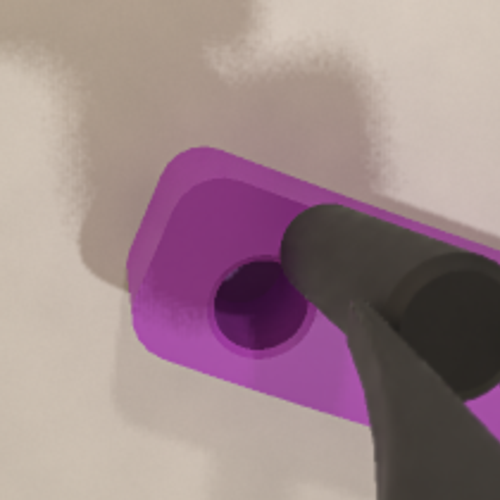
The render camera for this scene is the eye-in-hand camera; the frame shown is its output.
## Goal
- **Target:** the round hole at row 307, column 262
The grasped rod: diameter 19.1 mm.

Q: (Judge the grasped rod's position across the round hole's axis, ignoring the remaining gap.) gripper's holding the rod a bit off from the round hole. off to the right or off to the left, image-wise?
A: to the right
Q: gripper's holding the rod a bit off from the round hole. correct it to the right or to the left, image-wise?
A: to the left
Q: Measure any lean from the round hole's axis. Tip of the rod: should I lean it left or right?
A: Left.
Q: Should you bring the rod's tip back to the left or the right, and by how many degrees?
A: The left, 2°
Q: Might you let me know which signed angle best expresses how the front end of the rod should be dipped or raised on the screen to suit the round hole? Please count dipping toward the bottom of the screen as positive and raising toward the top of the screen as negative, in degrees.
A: -8°
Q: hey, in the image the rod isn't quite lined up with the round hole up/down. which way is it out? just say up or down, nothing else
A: up
